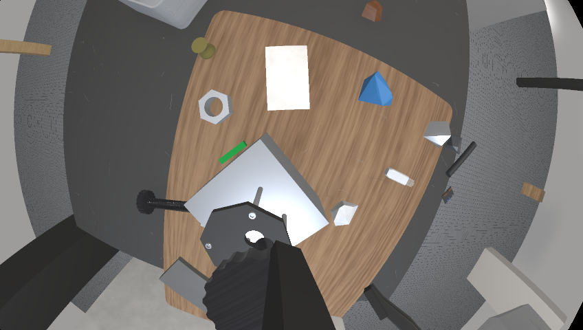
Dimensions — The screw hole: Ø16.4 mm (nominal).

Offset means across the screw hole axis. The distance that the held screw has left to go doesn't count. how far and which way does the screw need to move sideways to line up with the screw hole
9 mm left

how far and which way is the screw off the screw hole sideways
9 mm right

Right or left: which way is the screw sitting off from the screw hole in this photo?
right

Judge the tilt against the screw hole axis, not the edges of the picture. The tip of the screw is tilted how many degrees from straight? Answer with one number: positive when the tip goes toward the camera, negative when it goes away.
-24°

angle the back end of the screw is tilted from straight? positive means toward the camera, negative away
+24°

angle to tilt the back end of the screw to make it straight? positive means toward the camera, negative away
-24°
